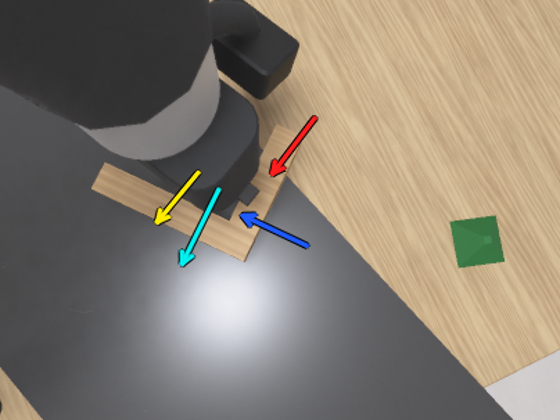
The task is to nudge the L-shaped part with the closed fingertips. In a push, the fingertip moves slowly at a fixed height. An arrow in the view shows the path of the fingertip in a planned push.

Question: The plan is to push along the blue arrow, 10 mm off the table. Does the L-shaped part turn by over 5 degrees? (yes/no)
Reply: no
